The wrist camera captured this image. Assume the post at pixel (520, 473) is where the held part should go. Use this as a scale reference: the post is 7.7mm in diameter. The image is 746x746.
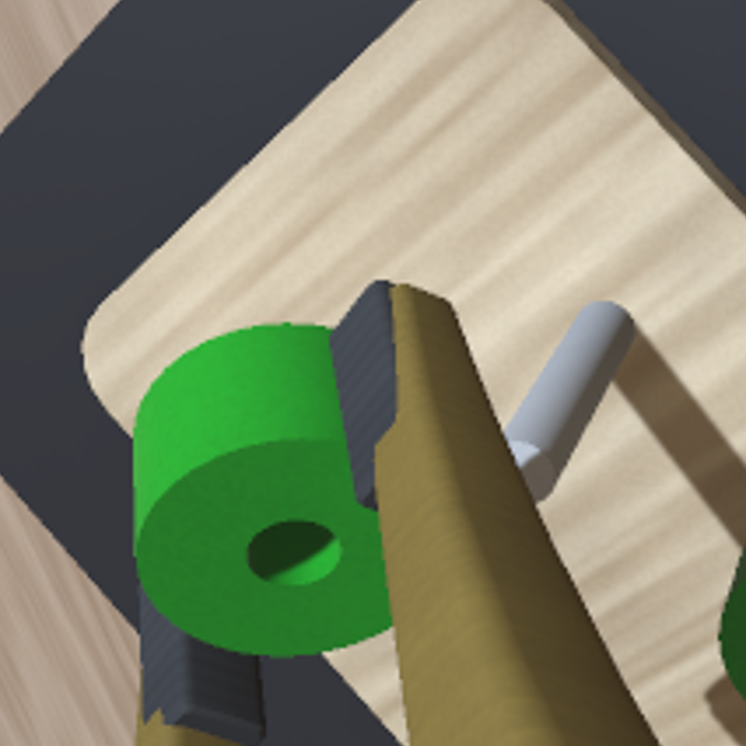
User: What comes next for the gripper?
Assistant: Tilt the held part's rear end 26.7° left and 15.6° up in the image, pivoting on its leading end. Shift the held part 15.2 mm right and 17.1 mm down in the image. Then slide it straight on.
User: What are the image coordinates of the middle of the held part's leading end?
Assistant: [278, 432]
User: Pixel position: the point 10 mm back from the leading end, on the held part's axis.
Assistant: [288, 512]
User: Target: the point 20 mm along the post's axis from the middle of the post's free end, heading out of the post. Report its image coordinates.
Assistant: [467, 562]
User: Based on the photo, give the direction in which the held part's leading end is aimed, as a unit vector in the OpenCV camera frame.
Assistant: [-0.02, -0.60, 0.80]
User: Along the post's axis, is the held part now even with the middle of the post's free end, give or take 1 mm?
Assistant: No
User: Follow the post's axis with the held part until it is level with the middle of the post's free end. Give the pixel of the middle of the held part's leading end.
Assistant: [394, 304]
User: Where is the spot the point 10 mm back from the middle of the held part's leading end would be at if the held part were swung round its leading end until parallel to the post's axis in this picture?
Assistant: [235, 481]
